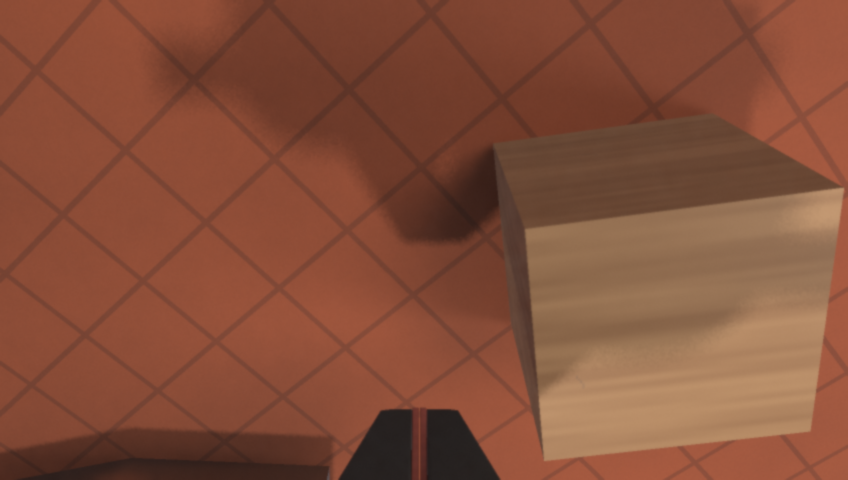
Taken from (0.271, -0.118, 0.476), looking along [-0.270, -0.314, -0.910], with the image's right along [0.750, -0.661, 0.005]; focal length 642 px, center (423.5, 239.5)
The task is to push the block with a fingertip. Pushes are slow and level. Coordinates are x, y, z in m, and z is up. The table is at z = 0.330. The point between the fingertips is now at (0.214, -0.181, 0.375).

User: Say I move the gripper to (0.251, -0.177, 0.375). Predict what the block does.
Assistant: It slides, and turns clockwise by about 20° (seen from above).

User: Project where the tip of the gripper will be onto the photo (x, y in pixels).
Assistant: (555, 295)

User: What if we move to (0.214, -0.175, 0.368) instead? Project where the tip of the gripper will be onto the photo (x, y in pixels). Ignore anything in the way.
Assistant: (399, 378)

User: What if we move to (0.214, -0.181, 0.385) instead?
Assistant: (419, 457)

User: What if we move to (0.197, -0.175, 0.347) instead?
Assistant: (346, 363)
